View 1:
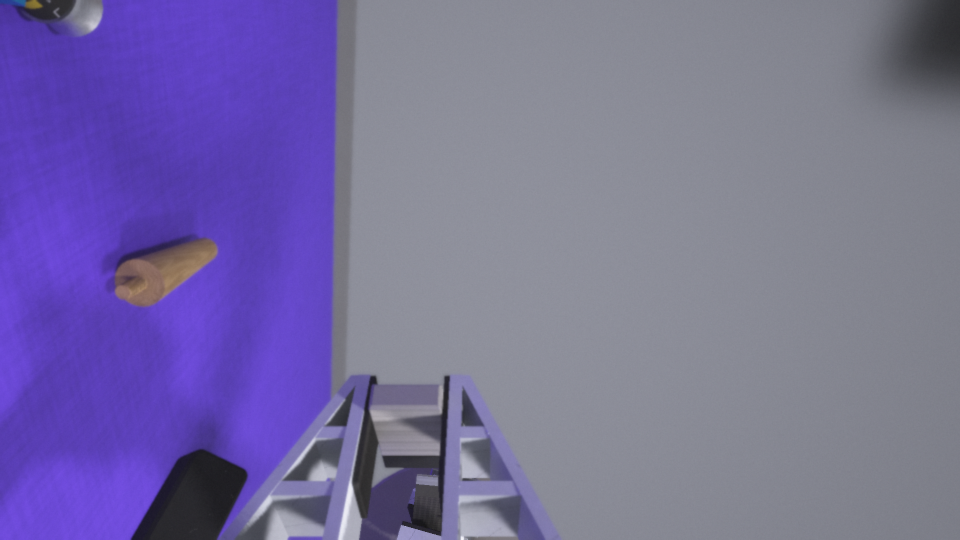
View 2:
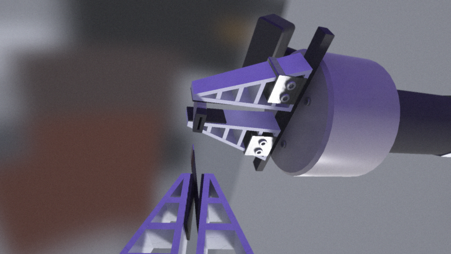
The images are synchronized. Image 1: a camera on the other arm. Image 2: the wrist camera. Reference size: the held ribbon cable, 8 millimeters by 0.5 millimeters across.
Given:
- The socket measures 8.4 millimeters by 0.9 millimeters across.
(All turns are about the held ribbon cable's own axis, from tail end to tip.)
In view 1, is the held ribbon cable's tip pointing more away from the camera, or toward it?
toward
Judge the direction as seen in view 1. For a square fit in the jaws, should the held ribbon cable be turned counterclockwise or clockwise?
clockwise
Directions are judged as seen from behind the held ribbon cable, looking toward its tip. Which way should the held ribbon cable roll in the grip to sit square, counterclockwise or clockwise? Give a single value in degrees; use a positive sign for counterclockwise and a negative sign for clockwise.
11
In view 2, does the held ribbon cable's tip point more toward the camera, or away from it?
away
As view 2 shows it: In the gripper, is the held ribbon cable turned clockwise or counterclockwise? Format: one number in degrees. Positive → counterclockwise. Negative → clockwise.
-11
